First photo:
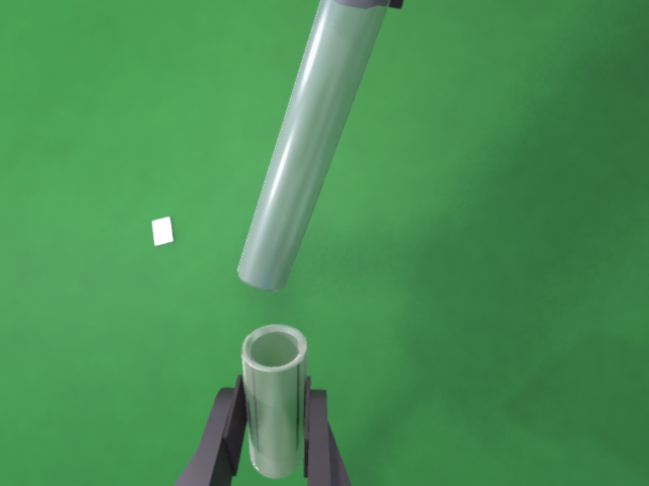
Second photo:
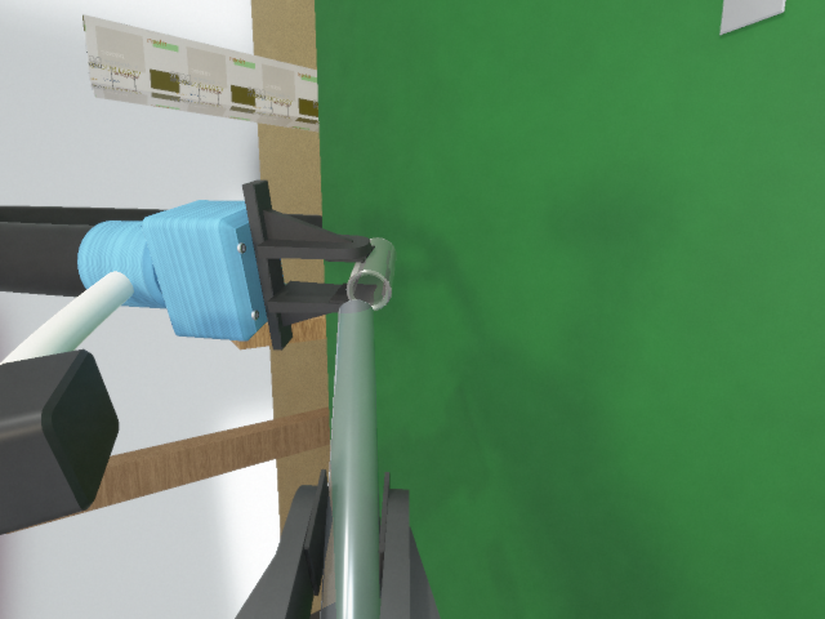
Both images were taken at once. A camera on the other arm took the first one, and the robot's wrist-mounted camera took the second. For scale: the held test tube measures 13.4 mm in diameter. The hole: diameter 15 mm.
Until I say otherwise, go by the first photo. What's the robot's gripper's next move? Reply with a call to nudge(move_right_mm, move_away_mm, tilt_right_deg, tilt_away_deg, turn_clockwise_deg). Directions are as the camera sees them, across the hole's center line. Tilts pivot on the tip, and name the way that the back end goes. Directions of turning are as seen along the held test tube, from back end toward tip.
nudge(3.2, 1.5, -19, -3, 0)
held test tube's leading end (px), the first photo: (261, 278)
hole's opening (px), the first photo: (275, 344)
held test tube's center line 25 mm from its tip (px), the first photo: (291, 191)
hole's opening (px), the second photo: (368, 291)
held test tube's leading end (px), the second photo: (356, 311)
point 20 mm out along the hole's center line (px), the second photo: (363, 312)
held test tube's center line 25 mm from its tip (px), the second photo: (355, 363)
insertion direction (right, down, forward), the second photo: [0.03, -0.44, 0.90]
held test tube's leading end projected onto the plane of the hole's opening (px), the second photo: (363, 285)
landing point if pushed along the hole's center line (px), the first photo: (264, 349)
